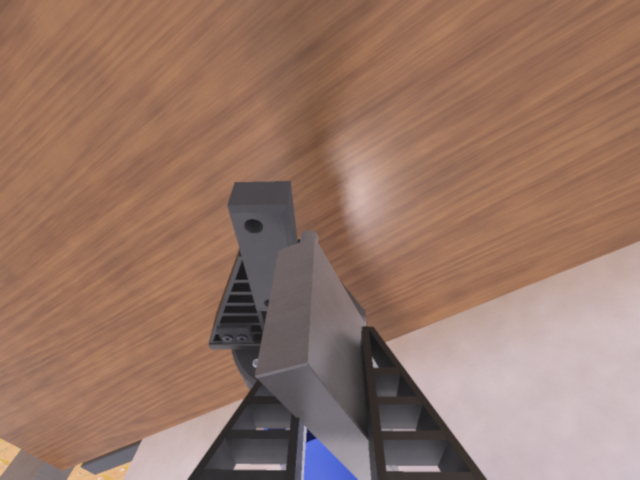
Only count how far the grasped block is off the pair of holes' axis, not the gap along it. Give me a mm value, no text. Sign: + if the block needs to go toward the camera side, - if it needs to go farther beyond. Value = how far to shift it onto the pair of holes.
-3.4
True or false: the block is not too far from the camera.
True
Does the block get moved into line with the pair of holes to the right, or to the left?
left
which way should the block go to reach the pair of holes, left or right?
left
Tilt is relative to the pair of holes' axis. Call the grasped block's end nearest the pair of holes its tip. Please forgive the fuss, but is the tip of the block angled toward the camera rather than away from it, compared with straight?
No
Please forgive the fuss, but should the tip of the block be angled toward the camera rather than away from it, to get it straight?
Yes
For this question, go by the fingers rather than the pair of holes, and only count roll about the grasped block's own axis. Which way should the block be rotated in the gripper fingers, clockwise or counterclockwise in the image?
Clockwise
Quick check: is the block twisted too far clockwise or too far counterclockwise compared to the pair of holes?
counterclockwise
